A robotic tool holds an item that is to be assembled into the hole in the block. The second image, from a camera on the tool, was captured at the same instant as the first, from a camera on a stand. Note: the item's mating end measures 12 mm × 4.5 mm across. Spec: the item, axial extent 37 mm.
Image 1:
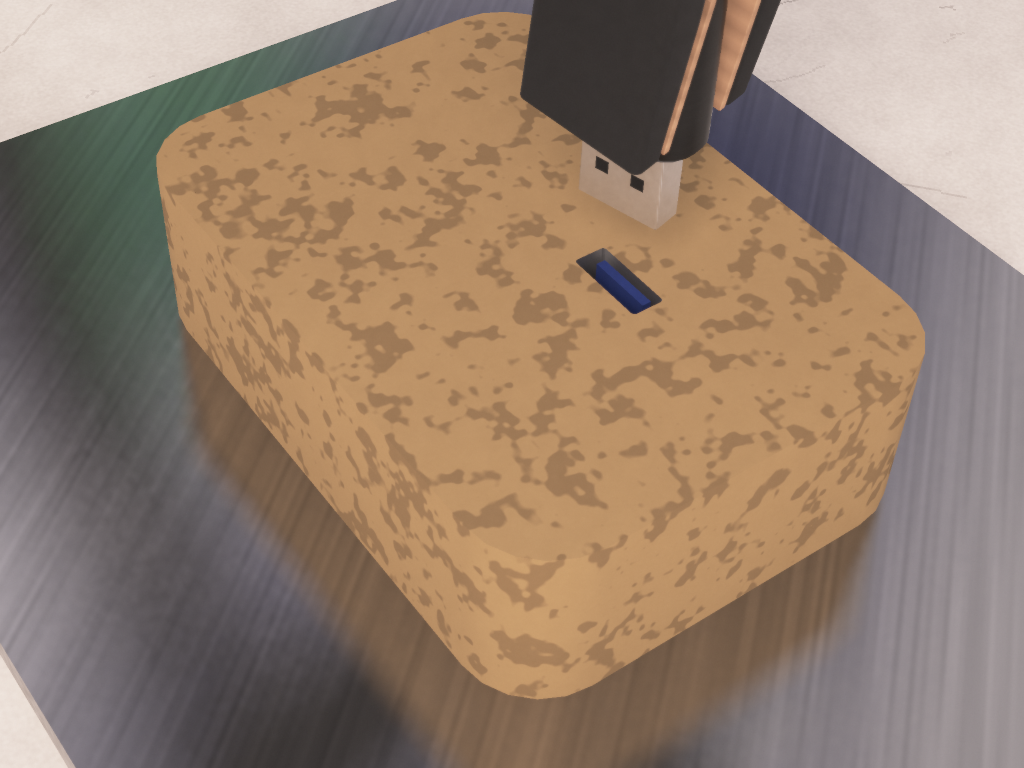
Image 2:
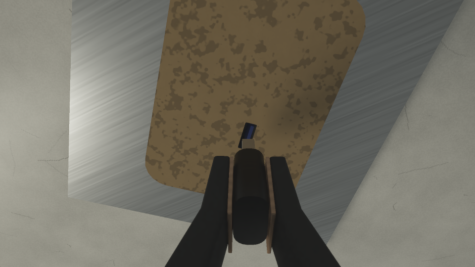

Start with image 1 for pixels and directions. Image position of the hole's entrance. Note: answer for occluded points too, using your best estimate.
[618, 280]
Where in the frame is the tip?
[626, 202]
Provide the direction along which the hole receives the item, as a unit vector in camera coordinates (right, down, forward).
[-0.03, 0.70, 0.72]
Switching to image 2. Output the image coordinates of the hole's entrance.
[247, 136]
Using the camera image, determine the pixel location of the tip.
[247, 152]
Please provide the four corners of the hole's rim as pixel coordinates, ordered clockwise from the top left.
[245, 122], [257, 124], [248, 150], [237, 147]
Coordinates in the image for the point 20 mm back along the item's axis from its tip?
[249, 184]
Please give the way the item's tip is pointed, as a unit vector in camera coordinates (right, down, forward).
[0.01, -0.45, 0.89]
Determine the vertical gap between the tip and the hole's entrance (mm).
13.1 mm
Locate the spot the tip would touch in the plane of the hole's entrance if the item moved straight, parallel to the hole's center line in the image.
[247, 136]
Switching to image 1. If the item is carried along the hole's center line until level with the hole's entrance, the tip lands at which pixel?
[618, 280]
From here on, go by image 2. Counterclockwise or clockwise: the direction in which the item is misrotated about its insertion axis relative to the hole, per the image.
counterclockwise
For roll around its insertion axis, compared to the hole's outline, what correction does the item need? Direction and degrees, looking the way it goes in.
Clockwise 15°
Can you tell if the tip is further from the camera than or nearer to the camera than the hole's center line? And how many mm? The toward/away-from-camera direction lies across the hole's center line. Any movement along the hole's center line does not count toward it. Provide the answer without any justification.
0.0 mm
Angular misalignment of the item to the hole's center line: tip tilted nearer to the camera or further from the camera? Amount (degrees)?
0°
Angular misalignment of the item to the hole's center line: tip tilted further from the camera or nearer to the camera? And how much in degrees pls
0°
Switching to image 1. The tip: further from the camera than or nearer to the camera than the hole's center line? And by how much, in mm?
0.0 mm
